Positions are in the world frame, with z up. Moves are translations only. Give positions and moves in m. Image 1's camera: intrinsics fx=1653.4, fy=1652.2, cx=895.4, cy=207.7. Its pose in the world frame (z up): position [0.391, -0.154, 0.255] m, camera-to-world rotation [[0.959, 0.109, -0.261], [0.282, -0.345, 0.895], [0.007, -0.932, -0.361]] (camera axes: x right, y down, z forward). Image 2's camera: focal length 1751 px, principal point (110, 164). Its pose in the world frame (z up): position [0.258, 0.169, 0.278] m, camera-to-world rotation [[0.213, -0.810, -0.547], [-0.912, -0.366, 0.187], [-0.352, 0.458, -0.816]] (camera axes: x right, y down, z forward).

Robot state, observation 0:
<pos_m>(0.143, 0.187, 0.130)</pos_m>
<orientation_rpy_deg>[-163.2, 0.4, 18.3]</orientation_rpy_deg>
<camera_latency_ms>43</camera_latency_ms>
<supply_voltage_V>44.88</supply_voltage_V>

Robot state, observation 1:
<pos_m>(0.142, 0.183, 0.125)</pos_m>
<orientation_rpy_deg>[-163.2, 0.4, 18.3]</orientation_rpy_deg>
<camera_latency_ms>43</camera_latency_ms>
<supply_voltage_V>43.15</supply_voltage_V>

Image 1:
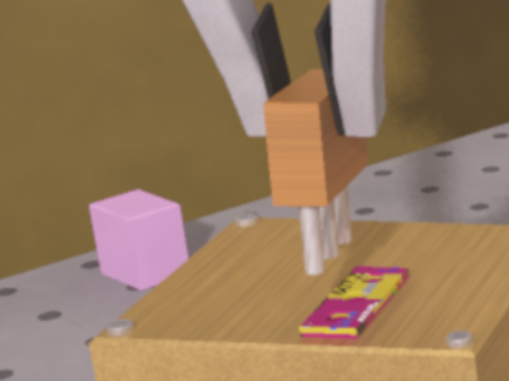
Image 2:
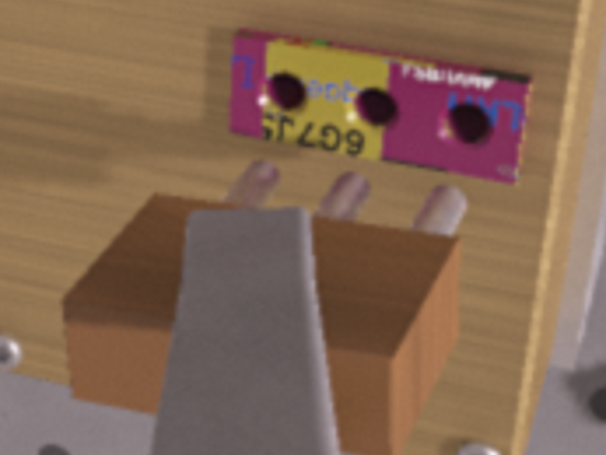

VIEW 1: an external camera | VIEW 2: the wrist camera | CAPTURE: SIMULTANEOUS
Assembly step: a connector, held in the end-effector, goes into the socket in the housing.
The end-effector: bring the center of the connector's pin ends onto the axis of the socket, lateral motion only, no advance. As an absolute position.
(0.147, 0.185, 0.125)
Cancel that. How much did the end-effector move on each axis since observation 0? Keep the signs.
(-0.001, -0.004, -0.005)
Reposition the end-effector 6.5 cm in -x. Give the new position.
(0.077, 0.183, 0.125)
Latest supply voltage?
43.15 V
